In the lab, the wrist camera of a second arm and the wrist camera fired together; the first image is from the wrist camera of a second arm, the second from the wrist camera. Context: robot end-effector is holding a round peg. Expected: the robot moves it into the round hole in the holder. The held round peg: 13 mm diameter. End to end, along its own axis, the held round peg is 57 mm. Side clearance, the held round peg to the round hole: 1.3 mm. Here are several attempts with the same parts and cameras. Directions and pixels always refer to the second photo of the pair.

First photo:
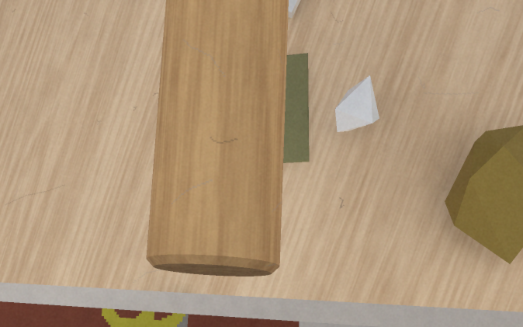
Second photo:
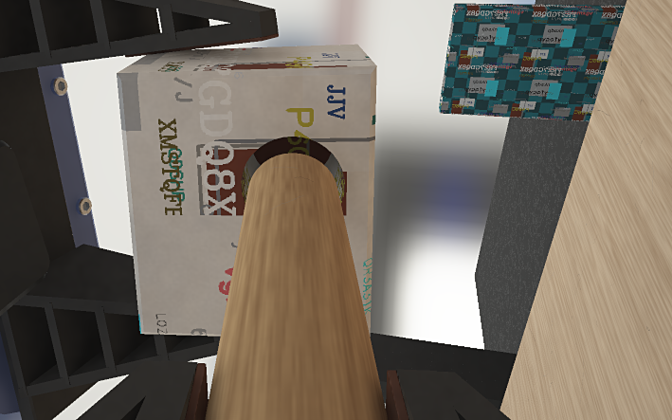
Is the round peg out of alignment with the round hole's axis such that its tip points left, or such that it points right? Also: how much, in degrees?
0°
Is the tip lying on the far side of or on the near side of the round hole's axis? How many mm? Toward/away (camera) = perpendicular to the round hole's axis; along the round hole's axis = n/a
0 mm
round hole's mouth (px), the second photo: [292, 186]
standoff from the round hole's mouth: 3 mm

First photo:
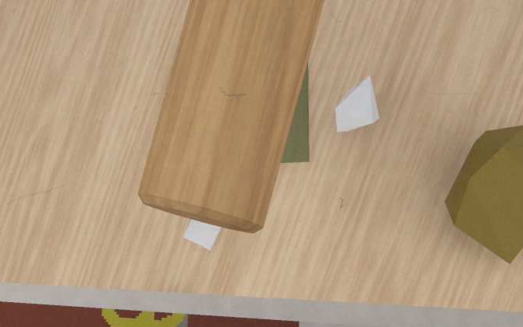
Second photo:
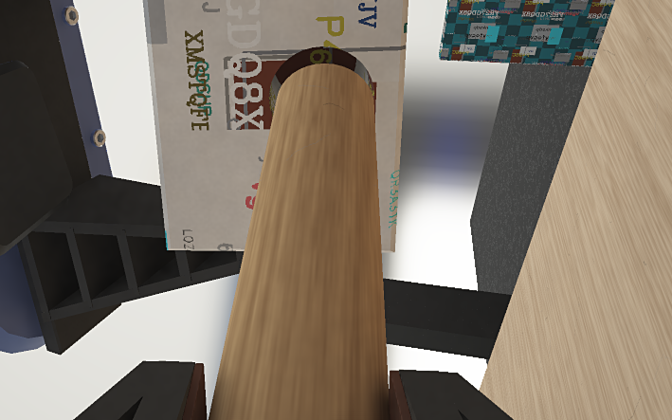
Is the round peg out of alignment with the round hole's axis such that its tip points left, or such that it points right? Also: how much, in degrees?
right, 8°
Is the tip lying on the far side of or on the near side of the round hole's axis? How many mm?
near side, 2 mm
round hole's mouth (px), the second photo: [321, 98]
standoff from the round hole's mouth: 9 mm

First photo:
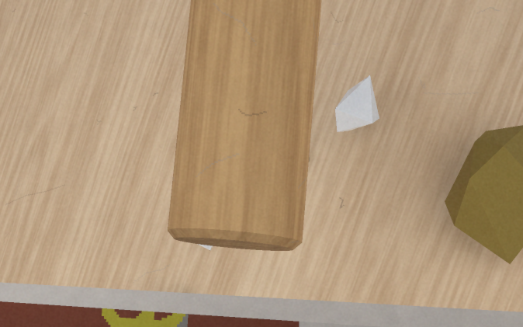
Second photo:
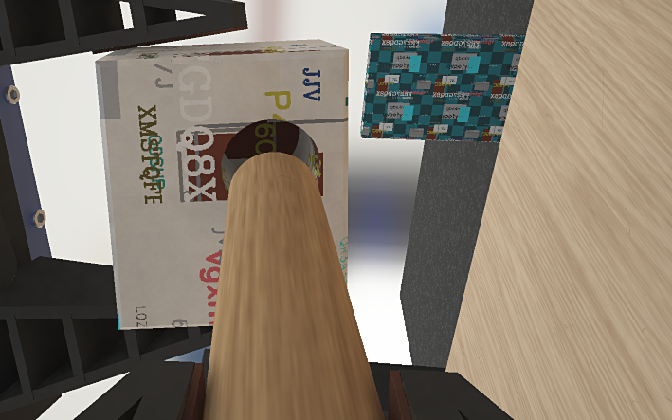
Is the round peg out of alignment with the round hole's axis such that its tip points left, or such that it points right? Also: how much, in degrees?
right, 5°
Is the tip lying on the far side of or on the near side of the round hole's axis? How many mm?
far side, 2 mm
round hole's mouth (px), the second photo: [271, 168]
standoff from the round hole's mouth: 6 mm

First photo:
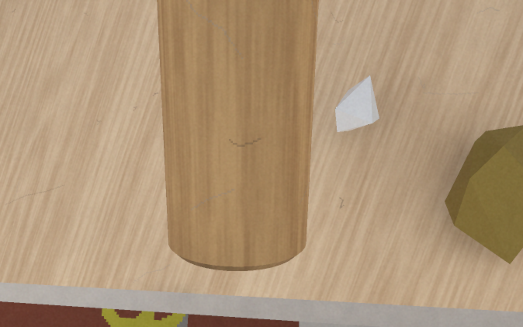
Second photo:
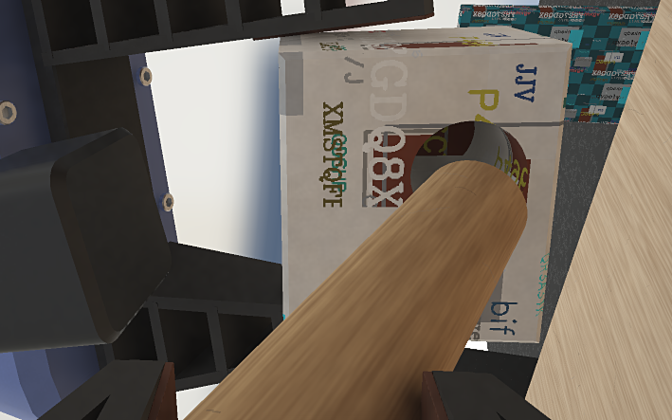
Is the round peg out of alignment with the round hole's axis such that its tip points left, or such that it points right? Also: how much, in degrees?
right, 29°
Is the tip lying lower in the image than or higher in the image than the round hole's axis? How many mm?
lower, 2 mm
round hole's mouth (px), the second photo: [468, 175]
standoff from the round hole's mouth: 6 mm

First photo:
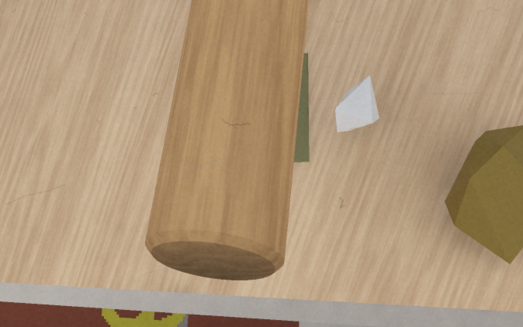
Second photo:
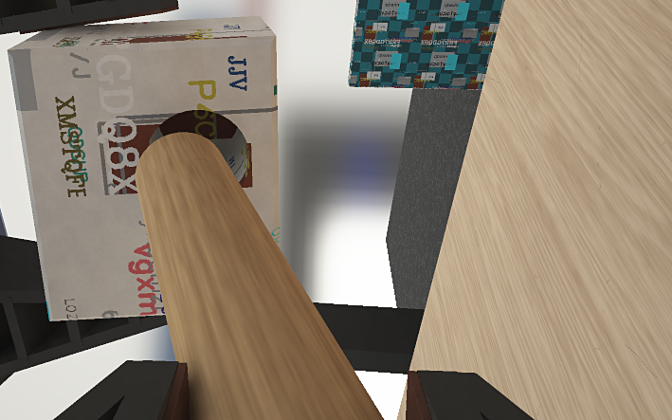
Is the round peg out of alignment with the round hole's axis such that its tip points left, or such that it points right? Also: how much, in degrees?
left, 11°
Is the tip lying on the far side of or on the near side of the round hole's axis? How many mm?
far side, 1 mm
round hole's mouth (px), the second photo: [197, 160]
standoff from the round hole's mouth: 4 mm
